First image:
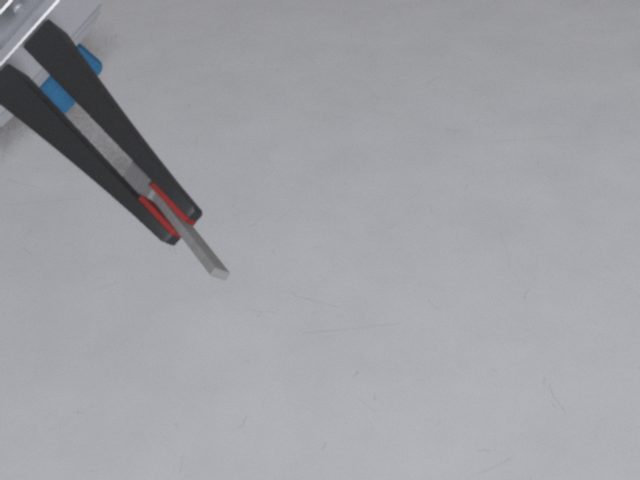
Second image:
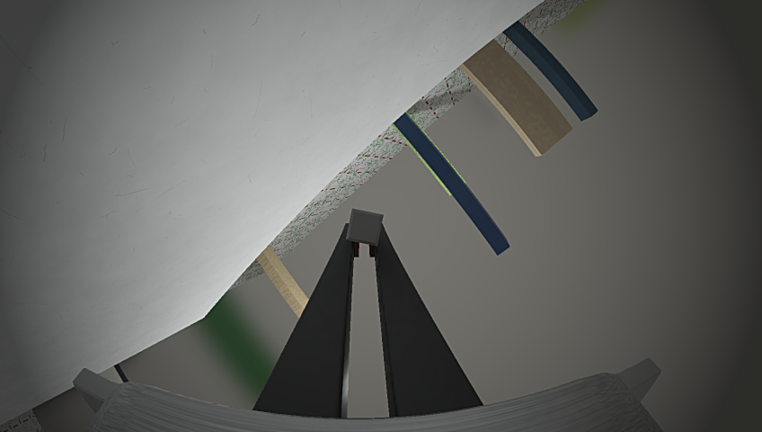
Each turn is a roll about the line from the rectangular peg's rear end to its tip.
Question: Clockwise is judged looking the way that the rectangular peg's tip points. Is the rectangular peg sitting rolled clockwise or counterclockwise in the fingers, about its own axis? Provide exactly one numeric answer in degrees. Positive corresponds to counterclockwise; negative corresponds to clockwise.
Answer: -12
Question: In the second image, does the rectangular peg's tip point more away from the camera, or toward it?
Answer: Away
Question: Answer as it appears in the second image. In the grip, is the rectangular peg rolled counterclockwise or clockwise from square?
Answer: Clockwise
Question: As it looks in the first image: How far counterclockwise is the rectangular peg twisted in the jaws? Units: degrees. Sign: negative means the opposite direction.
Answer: 12
